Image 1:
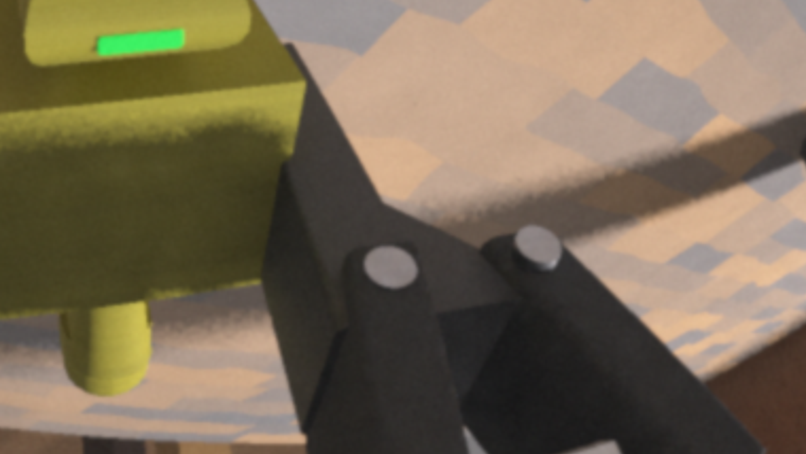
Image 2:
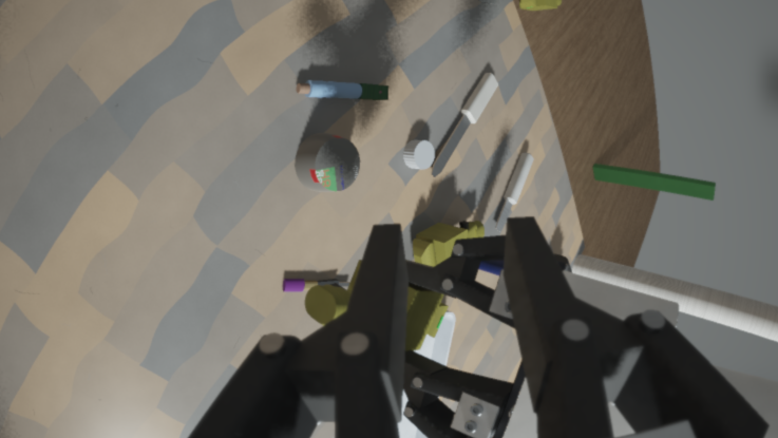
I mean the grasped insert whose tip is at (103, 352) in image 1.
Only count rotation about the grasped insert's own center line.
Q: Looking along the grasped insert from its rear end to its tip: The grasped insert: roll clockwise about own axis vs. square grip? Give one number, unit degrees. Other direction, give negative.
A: -6
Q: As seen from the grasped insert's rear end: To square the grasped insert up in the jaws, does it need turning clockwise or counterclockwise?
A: clockwise
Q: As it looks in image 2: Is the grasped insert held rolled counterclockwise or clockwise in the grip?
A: clockwise
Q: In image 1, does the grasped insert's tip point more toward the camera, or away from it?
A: away
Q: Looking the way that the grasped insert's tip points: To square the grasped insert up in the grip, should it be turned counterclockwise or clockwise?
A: clockwise
